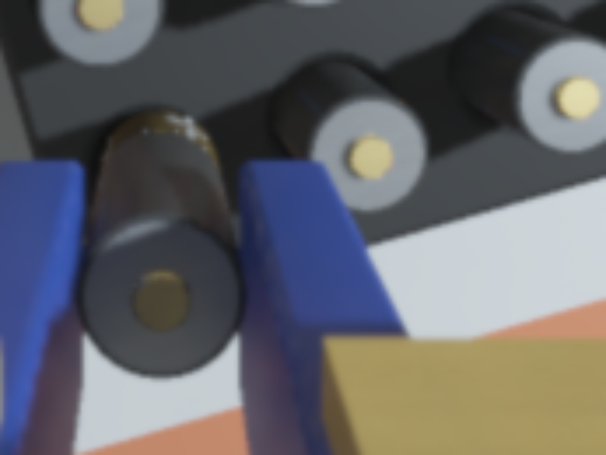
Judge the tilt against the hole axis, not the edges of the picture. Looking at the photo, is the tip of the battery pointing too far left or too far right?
It's pointing too far right.

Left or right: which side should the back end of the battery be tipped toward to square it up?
Right

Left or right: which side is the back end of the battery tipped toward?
Left

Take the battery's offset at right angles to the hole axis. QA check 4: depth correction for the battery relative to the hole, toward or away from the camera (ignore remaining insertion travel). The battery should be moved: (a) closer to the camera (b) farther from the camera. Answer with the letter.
b

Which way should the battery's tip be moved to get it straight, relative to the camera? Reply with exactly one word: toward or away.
toward

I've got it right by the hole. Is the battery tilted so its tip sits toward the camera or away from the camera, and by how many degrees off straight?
Tip away from the camera, 4°

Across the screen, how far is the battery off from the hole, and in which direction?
1.5 mm to the right

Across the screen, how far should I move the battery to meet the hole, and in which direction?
1.5 mm to the left
